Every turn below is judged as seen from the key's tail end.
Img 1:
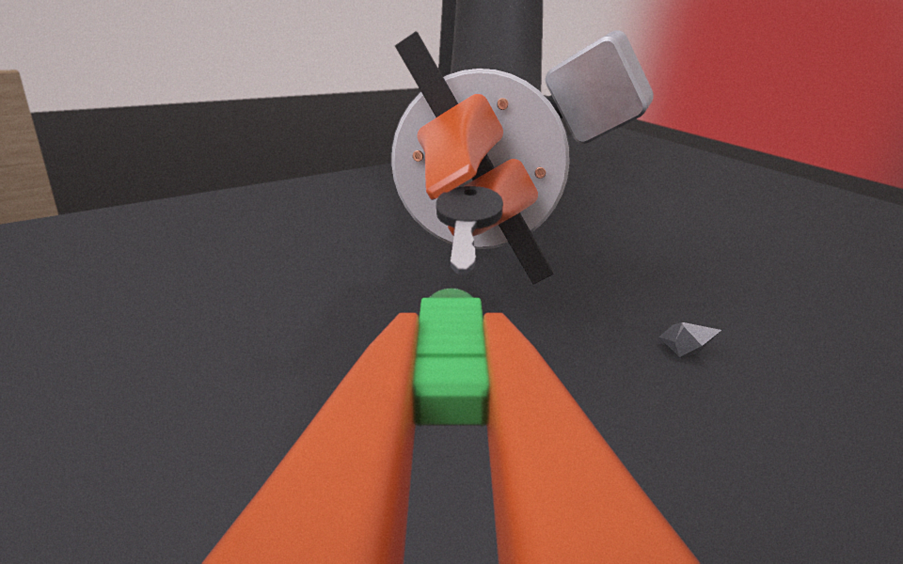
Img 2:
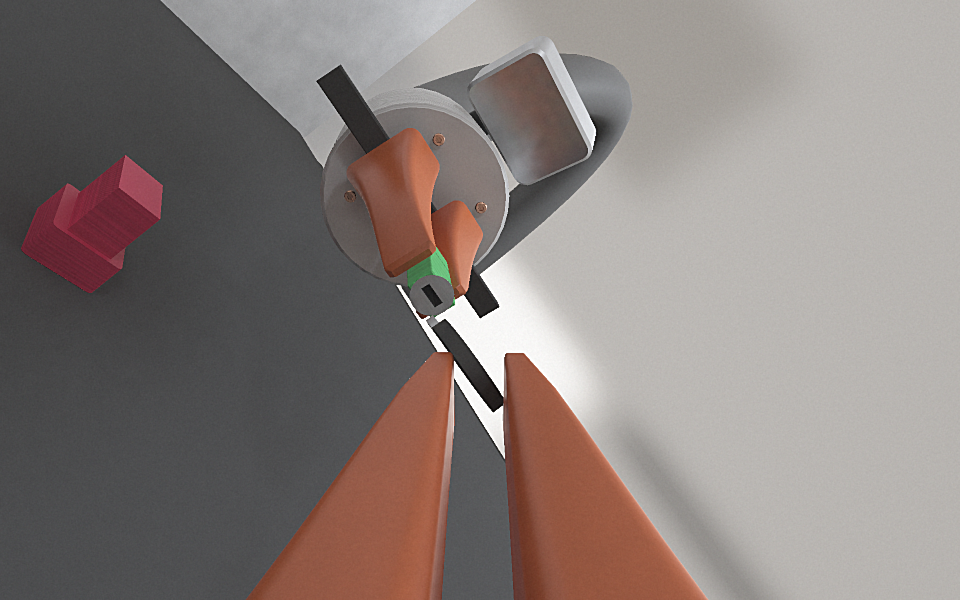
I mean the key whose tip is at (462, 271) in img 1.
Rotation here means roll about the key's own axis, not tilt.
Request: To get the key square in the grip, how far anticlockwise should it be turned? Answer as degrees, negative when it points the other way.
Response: -33
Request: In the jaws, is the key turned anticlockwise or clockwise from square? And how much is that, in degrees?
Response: anticlockwise, 33 deg
